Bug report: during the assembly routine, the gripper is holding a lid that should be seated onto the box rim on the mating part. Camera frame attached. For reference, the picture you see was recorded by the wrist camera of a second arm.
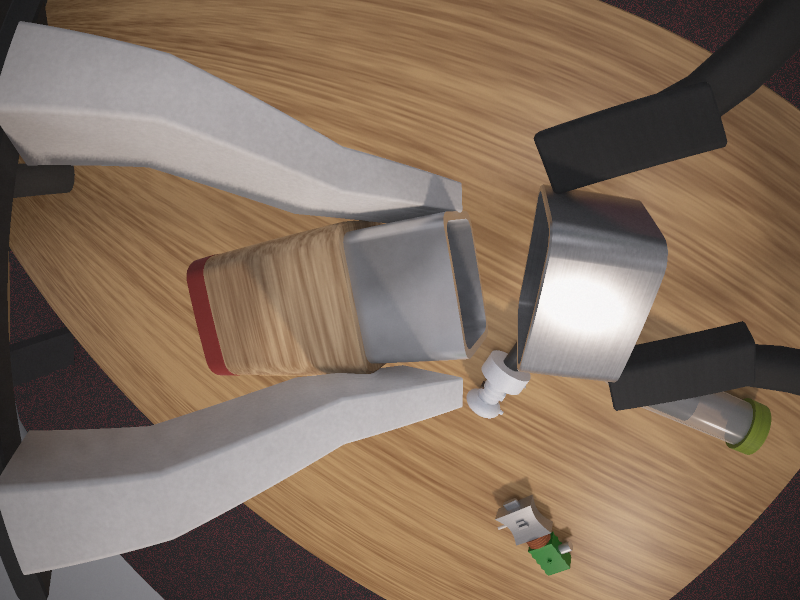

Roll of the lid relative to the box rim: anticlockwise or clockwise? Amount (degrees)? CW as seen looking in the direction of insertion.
anticlockwise, 25°
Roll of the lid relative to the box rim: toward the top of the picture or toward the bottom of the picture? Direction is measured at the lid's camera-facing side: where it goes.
down
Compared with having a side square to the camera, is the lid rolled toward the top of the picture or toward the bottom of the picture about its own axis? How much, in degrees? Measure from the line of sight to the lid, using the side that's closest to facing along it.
down, 33°
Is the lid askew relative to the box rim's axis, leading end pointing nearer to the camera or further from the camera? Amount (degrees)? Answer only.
nearer, 15°
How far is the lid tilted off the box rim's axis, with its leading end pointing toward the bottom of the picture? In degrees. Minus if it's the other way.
-14
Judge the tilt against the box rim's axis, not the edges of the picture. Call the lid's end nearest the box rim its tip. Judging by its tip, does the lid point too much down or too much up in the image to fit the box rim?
up
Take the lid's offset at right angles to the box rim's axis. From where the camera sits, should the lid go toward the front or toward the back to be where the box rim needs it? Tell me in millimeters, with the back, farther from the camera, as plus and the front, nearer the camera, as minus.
+3.8 mm
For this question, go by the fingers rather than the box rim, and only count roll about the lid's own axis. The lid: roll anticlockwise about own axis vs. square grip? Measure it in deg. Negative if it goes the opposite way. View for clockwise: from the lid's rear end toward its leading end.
14
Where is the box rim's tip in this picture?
(468, 280)
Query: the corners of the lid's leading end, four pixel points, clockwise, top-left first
(540, 177), (552, 231), (516, 381), (516, 307)
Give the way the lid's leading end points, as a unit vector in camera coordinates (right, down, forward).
[-0.98, -0.13, 0.17]
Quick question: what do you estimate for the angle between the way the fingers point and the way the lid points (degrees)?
31°
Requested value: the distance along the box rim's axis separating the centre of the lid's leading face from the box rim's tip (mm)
12.7 mm
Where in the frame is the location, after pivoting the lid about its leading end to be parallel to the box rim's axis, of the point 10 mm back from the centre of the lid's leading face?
(586, 271)
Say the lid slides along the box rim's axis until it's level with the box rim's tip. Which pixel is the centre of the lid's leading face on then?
(463, 286)
